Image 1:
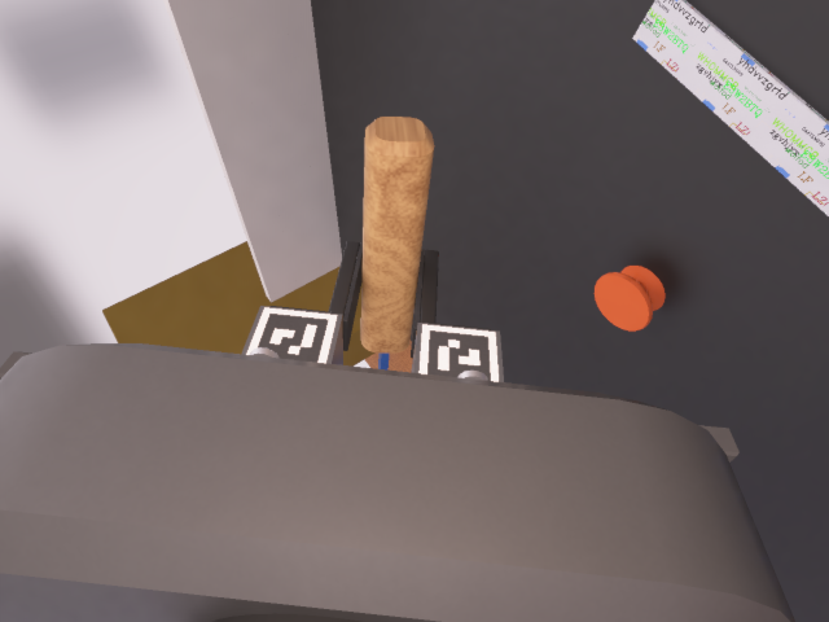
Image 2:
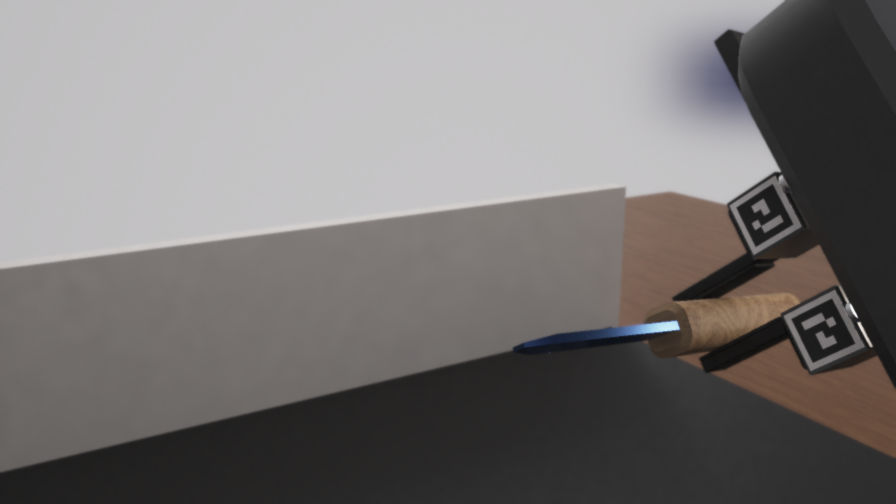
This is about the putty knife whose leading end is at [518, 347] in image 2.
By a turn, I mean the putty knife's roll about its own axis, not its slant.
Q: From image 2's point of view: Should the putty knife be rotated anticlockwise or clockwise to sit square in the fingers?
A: anticlockwise

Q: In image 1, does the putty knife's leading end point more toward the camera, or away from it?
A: away

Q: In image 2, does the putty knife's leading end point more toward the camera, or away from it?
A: toward

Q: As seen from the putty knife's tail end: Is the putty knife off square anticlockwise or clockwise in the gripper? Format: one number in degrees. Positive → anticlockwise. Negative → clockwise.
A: 8

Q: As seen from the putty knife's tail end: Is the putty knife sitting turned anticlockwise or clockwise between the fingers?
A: anticlockwise
